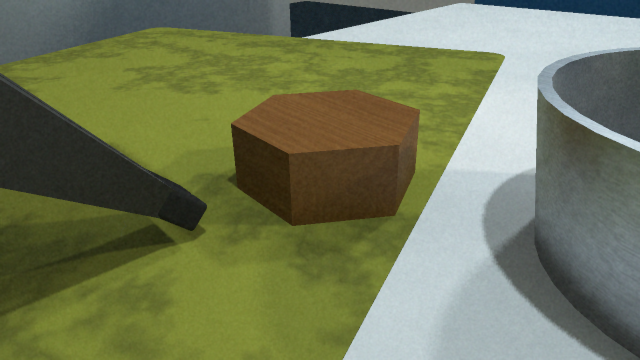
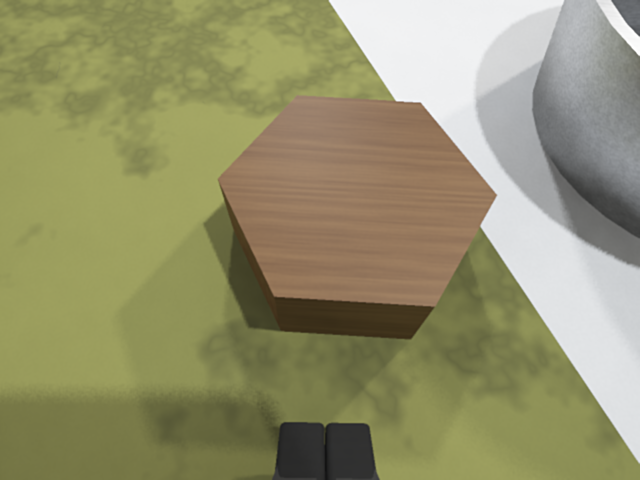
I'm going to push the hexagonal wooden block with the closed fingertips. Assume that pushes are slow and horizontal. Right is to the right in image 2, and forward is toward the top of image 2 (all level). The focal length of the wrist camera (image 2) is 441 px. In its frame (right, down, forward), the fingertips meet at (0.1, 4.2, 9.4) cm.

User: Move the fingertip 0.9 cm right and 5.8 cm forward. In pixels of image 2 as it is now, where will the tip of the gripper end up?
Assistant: (355, 209)

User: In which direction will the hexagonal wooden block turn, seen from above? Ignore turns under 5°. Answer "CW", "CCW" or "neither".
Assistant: neither
